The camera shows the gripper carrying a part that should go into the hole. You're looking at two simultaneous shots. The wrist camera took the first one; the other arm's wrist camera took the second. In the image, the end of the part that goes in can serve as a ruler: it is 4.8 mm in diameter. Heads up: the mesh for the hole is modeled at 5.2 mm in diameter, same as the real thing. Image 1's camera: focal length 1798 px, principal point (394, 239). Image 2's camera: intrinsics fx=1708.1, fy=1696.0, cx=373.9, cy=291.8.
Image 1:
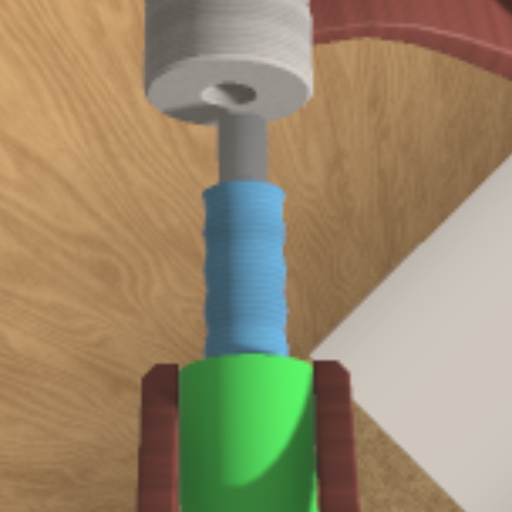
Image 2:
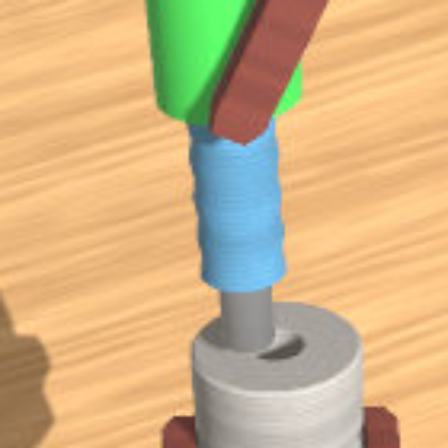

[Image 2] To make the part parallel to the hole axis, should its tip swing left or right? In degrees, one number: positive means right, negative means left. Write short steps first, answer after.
Tip at (249, 339)
30 mm back along its center line: (224, 39)
If it were straight, that would be at (232, 38)
The difference has a component of 7.6 px left
At about 12.14 px/mm, that's 7.6 / 12.14 = 0.6 mm
Its tail end leans asin(0.6 / 30) = 1° that way, so its tip points right
Answer: -1
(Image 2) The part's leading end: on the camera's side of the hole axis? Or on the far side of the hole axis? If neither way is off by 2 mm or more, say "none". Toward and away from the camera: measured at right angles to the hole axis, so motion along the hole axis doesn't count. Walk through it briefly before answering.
Image 2: tip at (249, 339), hole at (276, 344)
Image 1: tip at (242, 121), hole at (228, 94)
Let g be the gap along the axis, d the offset away from image 2's camera, and s the offset to the right in image 2
s ≈ -2.5 mm
In image 2 it looks 0.6 mm out along the axis: 0.83 g + 0.55 d + 0.01 s = 0.6
In image 1 it looks 1.3 mm across the axis (right is positive): -1.0 d + 0.08 s = 1.3
Solving: g = 1.7 mm, d = -1.5 mm
Answer: none
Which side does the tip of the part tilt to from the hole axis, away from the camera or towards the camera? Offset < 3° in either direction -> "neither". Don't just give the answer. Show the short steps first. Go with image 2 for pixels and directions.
Tip at (249, 339)
30 mm back along its center line: (224, 39)
If it were straight, that would be at (232, 38)
The difference has a component of 0.3 px towards the camera
At about 4.78 px/mm, that's 0.3 / 4.78 = 0.1 mm
Its tail end leans asin(0.1 / 30) = 0° that way
Answer: neither
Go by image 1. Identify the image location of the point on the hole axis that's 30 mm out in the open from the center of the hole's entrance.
(232, 398)
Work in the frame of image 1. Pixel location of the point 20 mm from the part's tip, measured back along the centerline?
(245, 319)
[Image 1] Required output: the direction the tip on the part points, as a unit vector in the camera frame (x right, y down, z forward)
[-0.04, -0.95, 0.32]
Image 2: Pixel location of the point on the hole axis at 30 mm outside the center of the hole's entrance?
(262, 48)
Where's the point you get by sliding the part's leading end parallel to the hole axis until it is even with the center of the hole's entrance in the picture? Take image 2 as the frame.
(250, 354)
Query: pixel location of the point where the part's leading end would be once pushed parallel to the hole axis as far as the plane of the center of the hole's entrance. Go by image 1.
(242, 105)
